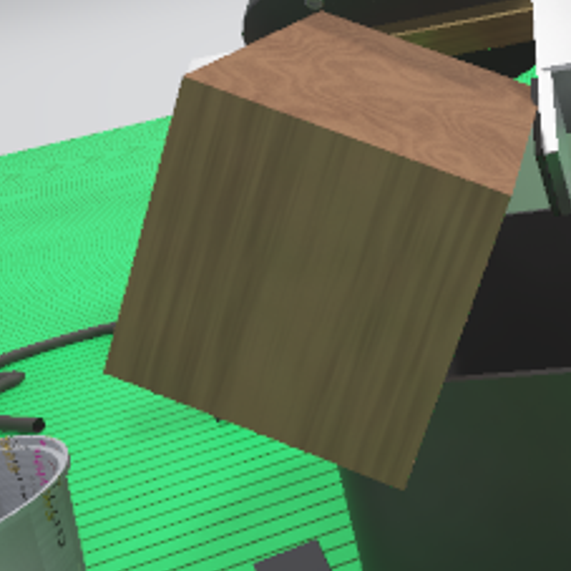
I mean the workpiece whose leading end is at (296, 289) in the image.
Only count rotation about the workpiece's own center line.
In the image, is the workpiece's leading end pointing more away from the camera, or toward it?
Toward
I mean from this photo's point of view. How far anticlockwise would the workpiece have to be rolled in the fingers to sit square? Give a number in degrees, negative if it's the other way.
30
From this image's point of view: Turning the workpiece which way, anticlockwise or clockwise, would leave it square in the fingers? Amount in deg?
Anticlockwise, 30°
